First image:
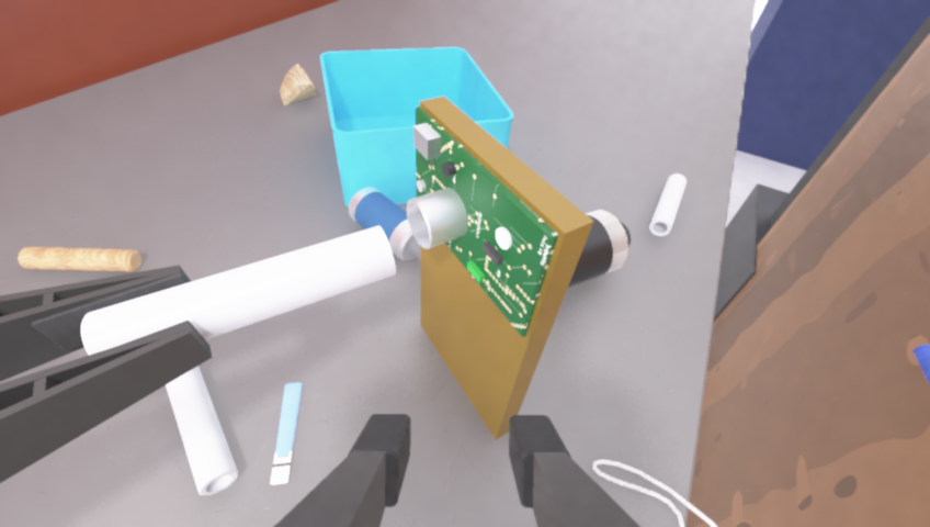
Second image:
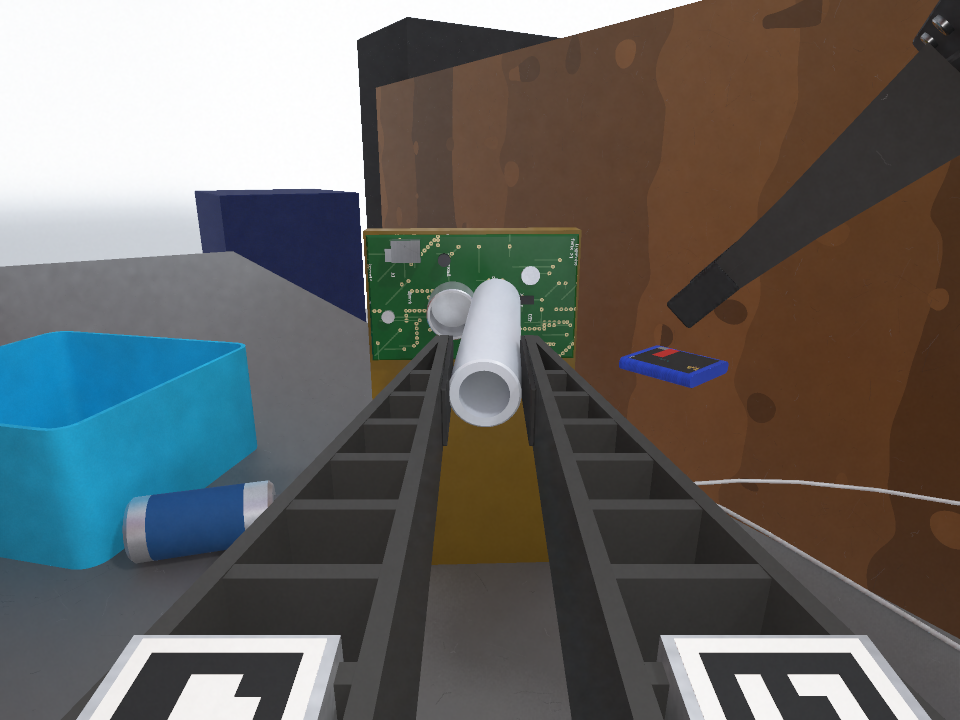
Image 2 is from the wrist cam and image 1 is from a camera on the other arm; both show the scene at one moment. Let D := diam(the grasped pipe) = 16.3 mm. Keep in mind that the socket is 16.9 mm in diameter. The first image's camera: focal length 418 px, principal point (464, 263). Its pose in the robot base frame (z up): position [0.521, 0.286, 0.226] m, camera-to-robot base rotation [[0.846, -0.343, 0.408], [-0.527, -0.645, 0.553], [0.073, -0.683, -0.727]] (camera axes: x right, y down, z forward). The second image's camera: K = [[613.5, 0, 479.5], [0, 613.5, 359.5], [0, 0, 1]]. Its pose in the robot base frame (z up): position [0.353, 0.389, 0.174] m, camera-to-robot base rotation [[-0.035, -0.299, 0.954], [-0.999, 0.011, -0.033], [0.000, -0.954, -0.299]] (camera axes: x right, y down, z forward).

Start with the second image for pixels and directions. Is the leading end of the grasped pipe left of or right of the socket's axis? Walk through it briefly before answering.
Tip at (496, 302), socket at (452, 315)
Gap along the axis ≈ 19.0 mm
Pushed straight in, it lands at (492, 291)
Its miss has a component of 40.3 px right
Scale that way ≈ 2.71 px/mm
Offset = 40.3 / 2.71 = 14.9 mm
=> right

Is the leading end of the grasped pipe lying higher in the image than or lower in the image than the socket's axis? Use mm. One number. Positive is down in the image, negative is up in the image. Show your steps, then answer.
Tip at (496, 302), socket at (452, 315)
Gap along the axis ≈ 19.0 mm
Pushed straight in, it lands at (492, 291)
Its miss has a component of 23.2 px up in the image
Scale that way ≈ 2.66 px/mm
Offset = 23.2 / 2.66 = 8.7 mm
=> -8.7

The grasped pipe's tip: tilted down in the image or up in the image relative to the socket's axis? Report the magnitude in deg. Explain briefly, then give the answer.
Tip at (496, 302)
50 mm back along its center line: (489, 351)
If it were straight, that would be at (508, 342)
The difference has a component of 9.4 px down in the image
At about 3.68 px/mm, that's 9.4 / 3.68 = 2.6 mm
Its tail end leans asin(2.6 / 50) = 3° that way, so its tip points up in the image
=> 3° up

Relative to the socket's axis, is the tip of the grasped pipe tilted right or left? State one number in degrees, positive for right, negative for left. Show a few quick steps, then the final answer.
Tip at (496, 302)
50 mm back along its center line: (489, 351)
If it were straight, that would be at (508, 342)
The difference has a component of 18.9 px left
At about 3.82 px/mm, that's 18.9 / 3.82 = 4.9 mm
Its tail end leans asin(4.9 / 50) = 6° that way, so its tip points right
=> 6
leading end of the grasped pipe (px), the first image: (386, 250)
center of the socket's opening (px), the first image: (417, 224)
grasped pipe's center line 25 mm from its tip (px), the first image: (307, 275)
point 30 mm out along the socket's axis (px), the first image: (340, 251)
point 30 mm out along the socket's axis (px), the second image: (452, 336)
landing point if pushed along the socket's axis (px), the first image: (438, 231)
